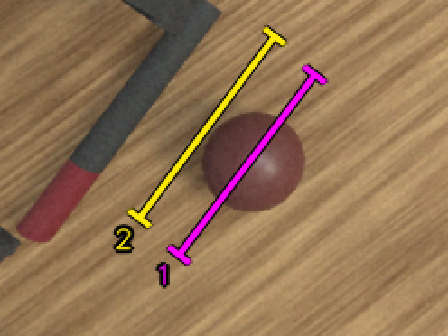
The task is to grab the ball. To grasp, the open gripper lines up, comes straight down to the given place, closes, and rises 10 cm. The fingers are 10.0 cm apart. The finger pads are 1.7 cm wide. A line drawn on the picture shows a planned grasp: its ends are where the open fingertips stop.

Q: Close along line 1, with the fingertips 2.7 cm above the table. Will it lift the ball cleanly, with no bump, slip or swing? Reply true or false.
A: true
